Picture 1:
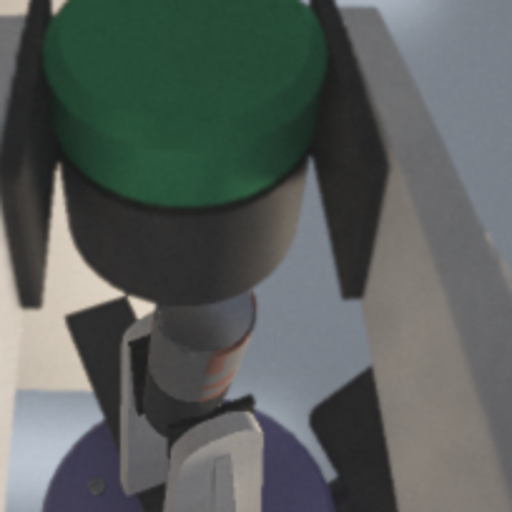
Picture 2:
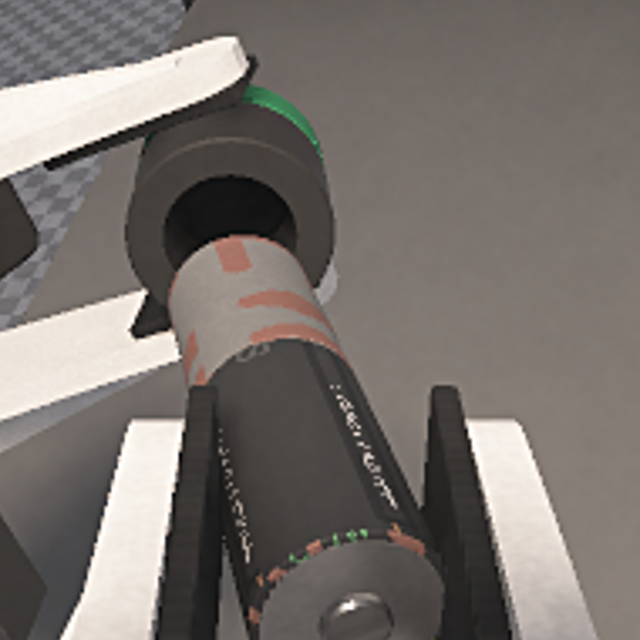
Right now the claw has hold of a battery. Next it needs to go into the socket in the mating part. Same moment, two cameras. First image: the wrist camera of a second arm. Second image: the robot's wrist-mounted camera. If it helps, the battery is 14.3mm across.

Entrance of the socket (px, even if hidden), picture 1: (182, 208)
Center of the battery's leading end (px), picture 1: (206, 307)
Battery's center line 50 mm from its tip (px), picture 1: (181, 405)
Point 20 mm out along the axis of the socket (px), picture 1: (180, 299)
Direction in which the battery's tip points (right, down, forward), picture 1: [0.04, -0.58, -0.81]
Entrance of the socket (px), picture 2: (230, 237)
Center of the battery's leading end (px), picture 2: (238, 299)
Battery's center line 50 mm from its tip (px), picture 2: (353, 619)
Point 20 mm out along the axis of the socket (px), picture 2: (228, 308)
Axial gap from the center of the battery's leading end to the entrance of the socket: 0.027 m
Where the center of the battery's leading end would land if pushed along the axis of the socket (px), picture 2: (238, 204)
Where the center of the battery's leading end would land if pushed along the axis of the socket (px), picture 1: (214, 188)

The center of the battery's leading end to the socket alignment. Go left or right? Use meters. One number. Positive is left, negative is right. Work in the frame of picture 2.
0.001

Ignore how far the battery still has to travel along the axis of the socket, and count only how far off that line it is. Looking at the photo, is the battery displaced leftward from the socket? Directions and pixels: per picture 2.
No

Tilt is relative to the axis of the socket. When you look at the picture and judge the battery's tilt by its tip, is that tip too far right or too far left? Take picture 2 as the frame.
The tip is too far left.

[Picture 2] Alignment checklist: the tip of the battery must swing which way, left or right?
right

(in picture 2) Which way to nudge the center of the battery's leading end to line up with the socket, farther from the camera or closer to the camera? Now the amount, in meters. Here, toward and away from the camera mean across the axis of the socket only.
Farther, 0.004 m

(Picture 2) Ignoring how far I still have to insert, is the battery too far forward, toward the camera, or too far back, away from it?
It's too far forward.

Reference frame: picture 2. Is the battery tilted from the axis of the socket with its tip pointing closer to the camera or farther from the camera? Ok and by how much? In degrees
0°
